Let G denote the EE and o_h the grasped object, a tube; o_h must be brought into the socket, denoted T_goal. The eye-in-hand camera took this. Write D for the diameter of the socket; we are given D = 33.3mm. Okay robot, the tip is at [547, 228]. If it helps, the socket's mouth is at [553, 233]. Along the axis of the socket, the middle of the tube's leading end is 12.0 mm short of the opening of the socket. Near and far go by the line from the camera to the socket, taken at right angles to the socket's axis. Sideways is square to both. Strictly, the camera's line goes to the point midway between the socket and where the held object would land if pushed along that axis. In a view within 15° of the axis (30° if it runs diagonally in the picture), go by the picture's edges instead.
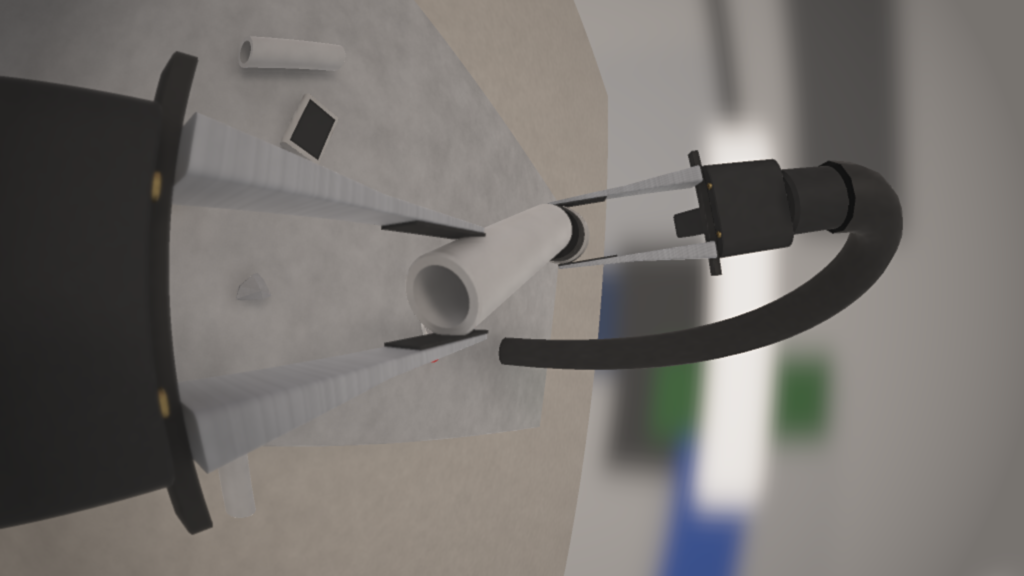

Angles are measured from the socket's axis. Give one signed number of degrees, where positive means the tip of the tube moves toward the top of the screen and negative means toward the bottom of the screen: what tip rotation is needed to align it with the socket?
-16
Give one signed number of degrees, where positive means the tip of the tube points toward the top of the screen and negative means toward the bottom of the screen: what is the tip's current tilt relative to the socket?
16
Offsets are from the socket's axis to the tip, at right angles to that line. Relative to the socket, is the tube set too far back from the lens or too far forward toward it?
Too far back from the lens, 1.7 mm.
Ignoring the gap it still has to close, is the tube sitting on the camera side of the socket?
No
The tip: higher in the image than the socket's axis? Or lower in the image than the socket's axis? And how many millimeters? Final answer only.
1.3 mm higher
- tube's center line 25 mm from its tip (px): [534, 237]
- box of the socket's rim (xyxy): [529, 207, 579, 258]
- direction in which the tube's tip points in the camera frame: [0.38, -0.32, 0.87]
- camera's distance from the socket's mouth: 25.2 cm
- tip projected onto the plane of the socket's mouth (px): [552, 230]
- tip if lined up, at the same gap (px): [549, 231]
